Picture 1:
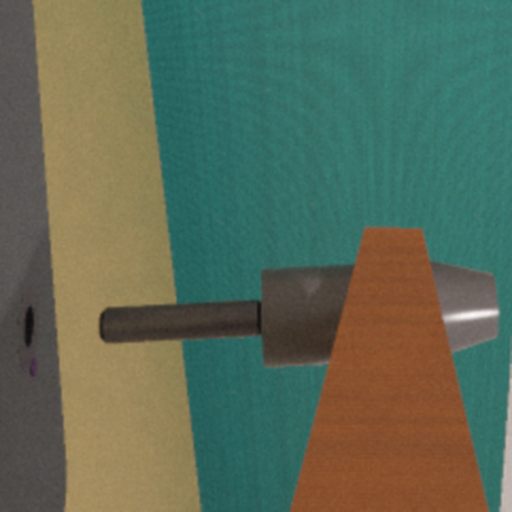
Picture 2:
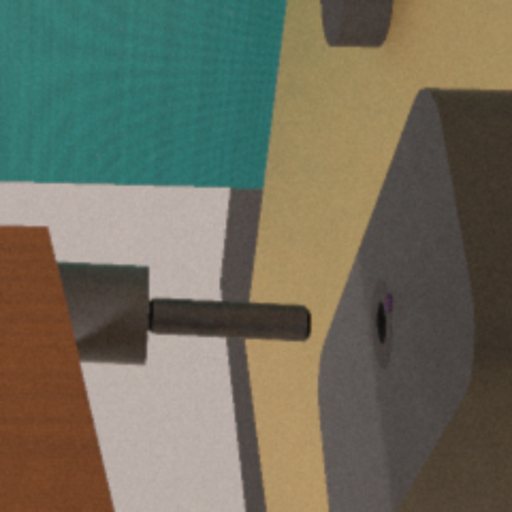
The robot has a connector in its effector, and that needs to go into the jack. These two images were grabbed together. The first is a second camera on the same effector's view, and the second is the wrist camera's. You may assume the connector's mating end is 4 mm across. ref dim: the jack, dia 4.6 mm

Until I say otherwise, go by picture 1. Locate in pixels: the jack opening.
(28, 326)
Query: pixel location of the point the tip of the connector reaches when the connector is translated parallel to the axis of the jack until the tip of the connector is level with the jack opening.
(28, 327)
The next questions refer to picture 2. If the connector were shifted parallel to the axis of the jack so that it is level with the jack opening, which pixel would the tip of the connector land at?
(382, 325)
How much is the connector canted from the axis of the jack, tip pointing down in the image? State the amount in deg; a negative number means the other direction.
1
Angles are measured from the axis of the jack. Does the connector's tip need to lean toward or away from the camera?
It needs to lean away from the camera.
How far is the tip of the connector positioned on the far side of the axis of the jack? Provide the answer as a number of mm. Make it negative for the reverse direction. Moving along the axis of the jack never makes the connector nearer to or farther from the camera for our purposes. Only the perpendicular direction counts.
0
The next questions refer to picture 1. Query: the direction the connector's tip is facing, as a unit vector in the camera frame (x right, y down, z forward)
[-1.00, 0.04, -0.06]
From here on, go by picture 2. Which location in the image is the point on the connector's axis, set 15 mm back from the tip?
(174, 316)
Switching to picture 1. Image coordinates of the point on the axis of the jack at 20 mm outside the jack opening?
(209, 322)
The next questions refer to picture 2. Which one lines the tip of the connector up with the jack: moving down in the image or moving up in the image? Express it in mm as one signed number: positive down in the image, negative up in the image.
0
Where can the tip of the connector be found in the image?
(309, 323)
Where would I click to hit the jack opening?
(381, 323)
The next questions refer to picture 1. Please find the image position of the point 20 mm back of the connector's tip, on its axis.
(281, 316)
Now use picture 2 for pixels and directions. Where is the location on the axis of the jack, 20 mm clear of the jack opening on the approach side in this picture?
(201, 318)
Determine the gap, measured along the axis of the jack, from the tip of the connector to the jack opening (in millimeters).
8 mm
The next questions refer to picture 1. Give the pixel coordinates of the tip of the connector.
(100, 325)
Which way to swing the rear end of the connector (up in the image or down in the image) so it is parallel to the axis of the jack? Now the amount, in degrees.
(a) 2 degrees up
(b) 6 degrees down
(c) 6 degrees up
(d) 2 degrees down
d
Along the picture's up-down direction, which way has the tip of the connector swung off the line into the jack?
Downward
